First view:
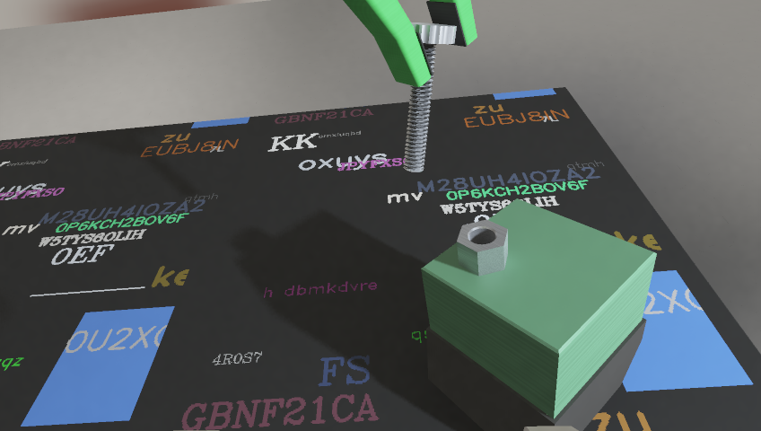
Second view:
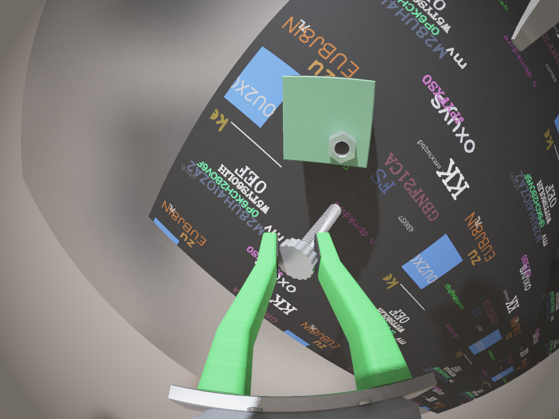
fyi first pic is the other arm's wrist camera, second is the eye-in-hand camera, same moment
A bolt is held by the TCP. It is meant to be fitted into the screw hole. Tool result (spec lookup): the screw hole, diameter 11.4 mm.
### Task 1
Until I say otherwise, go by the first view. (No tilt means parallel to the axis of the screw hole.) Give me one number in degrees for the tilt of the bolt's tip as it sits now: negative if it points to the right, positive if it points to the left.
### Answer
+12°

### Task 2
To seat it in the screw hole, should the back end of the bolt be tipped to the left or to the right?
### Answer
left

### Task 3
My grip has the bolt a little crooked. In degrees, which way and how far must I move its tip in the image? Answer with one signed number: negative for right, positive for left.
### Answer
-12°

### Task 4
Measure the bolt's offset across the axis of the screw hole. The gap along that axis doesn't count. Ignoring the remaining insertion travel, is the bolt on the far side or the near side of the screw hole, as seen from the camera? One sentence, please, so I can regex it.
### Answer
It is on the far side.

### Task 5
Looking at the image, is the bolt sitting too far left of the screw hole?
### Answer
Yes

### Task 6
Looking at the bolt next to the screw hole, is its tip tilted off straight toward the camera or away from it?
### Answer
Its tip is tilted off toward the camera.

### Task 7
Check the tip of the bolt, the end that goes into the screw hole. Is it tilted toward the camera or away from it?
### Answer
Toward the camera
